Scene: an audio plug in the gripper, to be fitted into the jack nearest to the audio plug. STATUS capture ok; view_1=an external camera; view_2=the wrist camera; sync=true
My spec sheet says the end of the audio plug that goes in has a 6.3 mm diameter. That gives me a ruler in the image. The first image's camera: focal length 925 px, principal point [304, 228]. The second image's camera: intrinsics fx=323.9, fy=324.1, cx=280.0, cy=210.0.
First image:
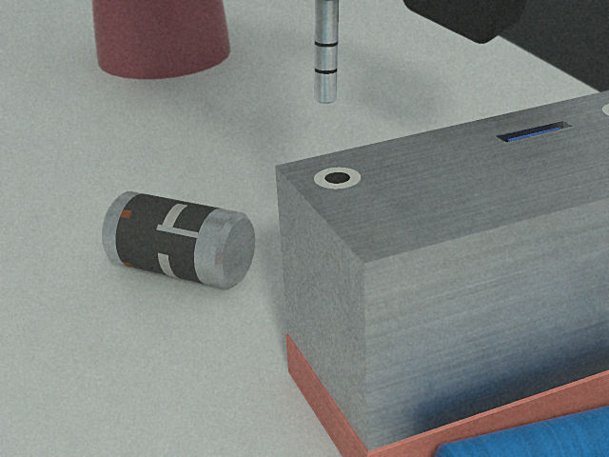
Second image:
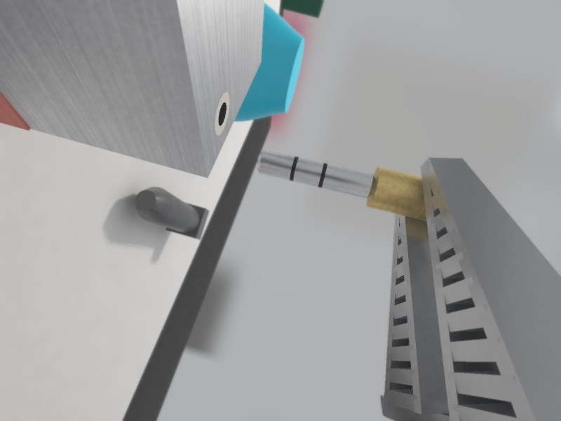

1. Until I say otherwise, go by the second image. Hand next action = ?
Swing the audio plug's tail end 2° toward the bottom of the picture and 3° further from the camera, pivoting on its tip. Shift the audio plug 10 mm toward the top of the picture and 13 mm further from the camera. Then slide it straight in.
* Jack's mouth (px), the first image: [337, 177]
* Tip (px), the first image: [325, 101]
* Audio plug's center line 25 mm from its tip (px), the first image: [326, 12]
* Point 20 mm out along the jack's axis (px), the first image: [334, 109]
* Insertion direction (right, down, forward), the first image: [0.05, 0.86, 0.50]
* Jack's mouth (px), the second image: [222, 114]
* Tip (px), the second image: [259, 160]
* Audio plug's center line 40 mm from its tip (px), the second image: [412, 196]
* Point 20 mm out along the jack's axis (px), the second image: [286, 131]
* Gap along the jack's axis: 16 mm
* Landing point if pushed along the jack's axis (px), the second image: [201, 144]
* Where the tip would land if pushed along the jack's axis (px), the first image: [327, 152]
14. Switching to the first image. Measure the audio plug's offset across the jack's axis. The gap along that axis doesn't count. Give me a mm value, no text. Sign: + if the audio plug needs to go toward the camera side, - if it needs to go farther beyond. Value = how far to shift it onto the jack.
16
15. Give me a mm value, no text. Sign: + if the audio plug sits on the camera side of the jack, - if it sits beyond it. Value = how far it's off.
-16
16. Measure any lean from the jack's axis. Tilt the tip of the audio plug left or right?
Right
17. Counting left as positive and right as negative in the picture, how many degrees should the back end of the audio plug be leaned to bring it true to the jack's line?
3°
